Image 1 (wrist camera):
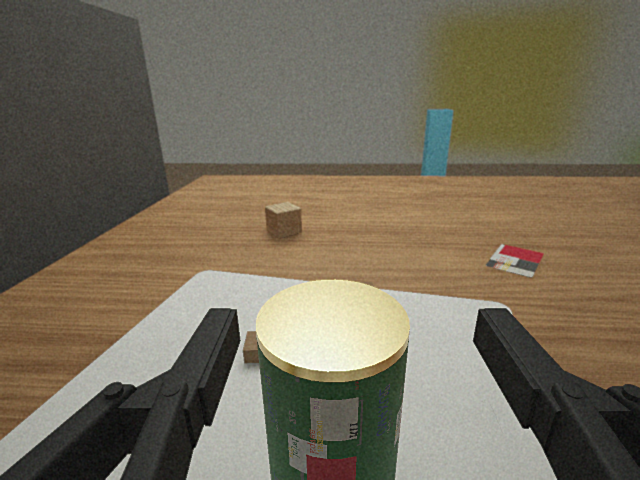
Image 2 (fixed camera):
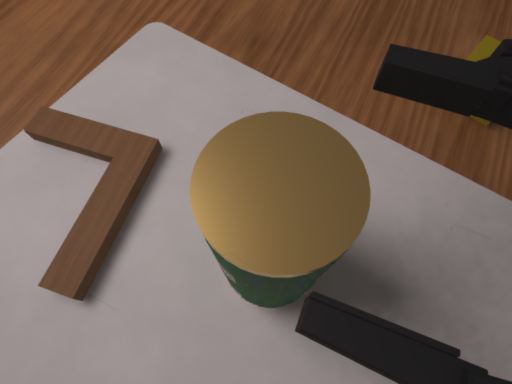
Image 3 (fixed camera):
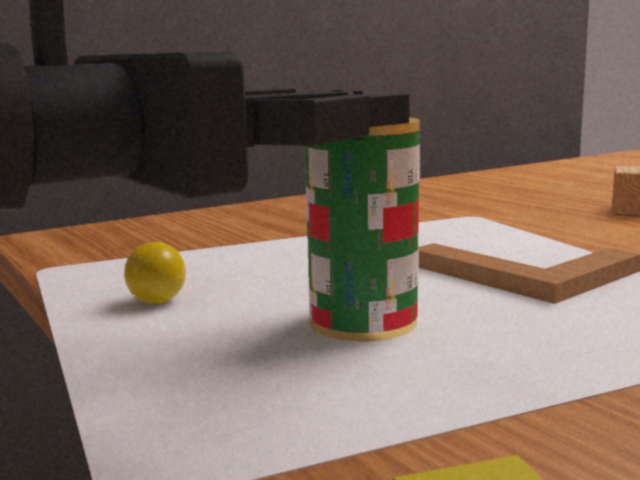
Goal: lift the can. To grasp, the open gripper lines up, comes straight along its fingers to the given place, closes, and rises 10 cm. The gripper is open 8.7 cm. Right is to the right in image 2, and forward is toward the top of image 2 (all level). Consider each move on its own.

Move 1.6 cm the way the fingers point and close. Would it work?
No.

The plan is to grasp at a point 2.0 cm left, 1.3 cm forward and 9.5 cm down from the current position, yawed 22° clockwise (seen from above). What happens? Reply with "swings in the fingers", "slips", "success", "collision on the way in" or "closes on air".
collision on the way in

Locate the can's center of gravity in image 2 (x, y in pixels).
[273, 233]

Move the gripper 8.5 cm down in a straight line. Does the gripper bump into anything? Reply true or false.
false

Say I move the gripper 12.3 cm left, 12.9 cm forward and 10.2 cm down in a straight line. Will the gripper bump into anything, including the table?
Yes.
